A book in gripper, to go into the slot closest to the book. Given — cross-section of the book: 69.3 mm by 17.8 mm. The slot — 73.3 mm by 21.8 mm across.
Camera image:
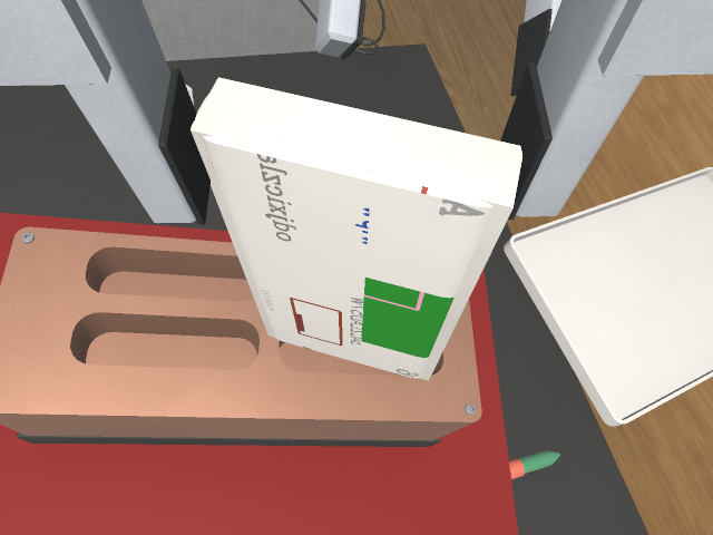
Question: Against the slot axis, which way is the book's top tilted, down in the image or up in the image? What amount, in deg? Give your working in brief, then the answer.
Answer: Tip at (351, 340)
50 mm back along its center line: (351, 289)
If it were straight, that would be at (379, 294)
The difference has a component of 3.2 px up in the image
At about 2.76 px/mm, that's 3.2 / 2.76 = 1.2 mm
Its top leans asin(1.2 / 50) = 1° that way, so its tip points down in the image
=> Up, 1°

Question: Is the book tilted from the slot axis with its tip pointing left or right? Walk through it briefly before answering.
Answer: Tip at (351, 340)
50 mm back along its center line: (351, 289)
If it were straight, that would be at (379, 294)
The difference has a component of 27.3 px left
At about 2.93 px/mm, that's 27.3 / 2.93 = 9.3 mm
Its top leans asin(9.3 / 50) = 11° that way, so its tip points right
=> Right

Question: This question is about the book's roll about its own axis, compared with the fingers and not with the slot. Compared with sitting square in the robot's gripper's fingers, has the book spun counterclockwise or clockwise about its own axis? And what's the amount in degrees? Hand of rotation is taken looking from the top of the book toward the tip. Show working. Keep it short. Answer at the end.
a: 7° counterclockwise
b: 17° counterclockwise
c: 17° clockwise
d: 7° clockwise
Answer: Across its tip, its midline runs from (273, 318) to (431, 362)
Square in the fingers, that would run from (268, 341) to (433, 339)
So it's rolled about 17° clockwise
=> c

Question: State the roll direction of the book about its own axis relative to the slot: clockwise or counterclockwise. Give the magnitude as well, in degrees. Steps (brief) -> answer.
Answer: Across its tip, its midline runs from (273, 318) to (431, 362)
Matched to the slot, that would run from (268, 341) to (433, 338)
So it's rolled about 17° clockwise
=> Clockwise, 17°
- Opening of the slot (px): (363, 349)
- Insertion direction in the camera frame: [-0.20, 0.42, 0.88]
